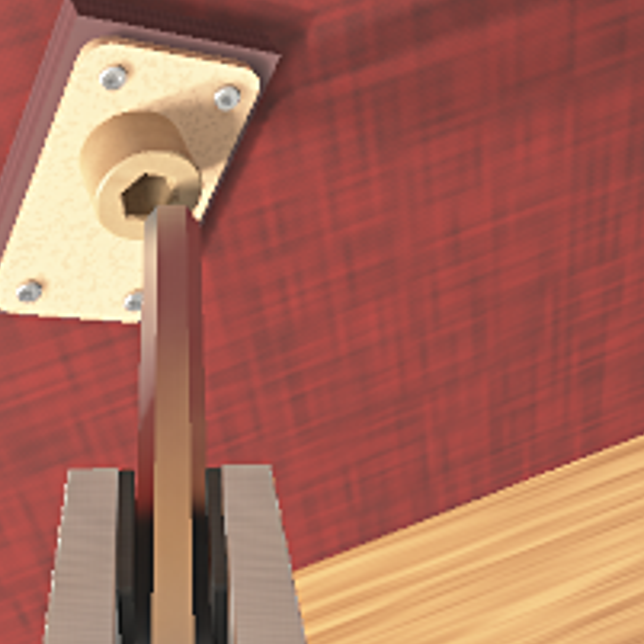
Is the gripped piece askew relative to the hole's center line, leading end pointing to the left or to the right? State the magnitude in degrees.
right, 17 degrees

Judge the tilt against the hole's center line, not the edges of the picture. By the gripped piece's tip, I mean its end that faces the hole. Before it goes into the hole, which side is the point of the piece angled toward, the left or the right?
It's angled toward the right.

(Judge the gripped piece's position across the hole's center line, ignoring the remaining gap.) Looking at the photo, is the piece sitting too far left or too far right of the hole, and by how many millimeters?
Too far right, 1.7 mm

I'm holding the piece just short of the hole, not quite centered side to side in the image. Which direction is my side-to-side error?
Rightward.

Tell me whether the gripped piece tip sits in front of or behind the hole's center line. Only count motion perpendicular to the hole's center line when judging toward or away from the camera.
behind

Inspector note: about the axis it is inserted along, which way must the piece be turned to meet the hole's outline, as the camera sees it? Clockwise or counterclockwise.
clockwise

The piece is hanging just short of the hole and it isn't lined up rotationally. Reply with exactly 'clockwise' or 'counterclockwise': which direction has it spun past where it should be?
counterclockwise

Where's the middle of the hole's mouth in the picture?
(149, 197)

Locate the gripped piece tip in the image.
(171, 219)

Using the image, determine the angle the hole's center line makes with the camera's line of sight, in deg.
42 degrees

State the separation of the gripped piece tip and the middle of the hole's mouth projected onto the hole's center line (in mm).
2.7 mm

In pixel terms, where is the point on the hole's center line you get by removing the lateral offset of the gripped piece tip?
(154, 208)

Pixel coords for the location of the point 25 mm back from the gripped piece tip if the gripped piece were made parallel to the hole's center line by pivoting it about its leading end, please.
(225, 336)

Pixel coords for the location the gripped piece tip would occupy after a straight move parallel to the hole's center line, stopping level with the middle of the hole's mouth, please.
(166, 208)
